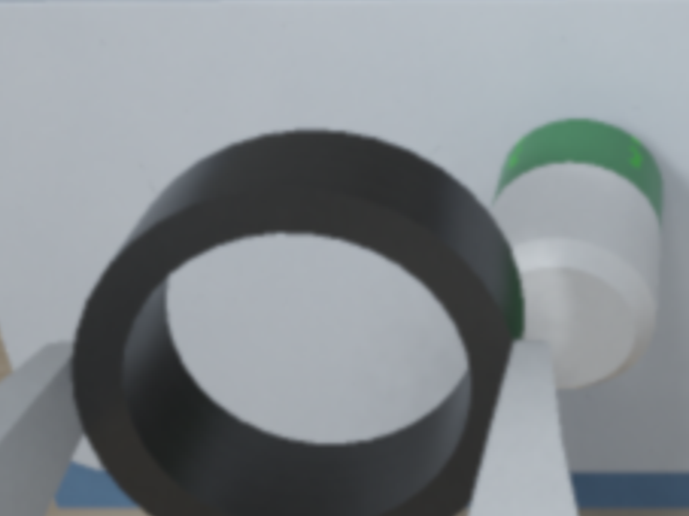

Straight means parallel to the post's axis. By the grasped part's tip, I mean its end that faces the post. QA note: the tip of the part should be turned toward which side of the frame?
Right

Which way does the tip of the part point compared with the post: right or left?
Left

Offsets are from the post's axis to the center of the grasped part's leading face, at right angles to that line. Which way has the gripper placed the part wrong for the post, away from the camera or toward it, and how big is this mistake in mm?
Toward the camera, 5.8 mm.

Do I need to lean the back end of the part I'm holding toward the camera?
No.

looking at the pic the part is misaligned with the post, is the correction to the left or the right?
to the right

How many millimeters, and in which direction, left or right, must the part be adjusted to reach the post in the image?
21.8 mm, right

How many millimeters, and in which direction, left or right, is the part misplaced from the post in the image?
21.8 mm, left
